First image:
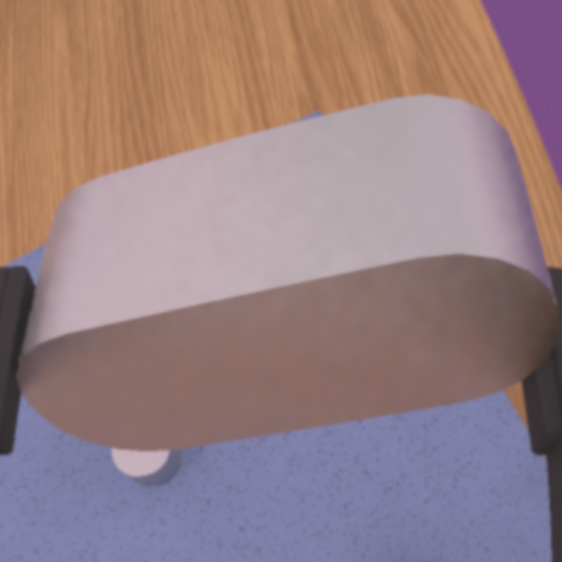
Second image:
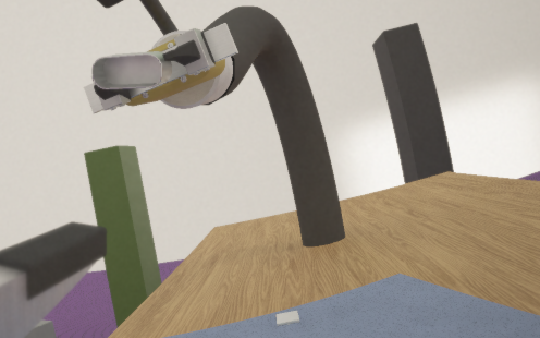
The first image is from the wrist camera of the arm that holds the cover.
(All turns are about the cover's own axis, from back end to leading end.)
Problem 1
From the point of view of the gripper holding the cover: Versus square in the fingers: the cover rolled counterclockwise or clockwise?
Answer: counterclockwise
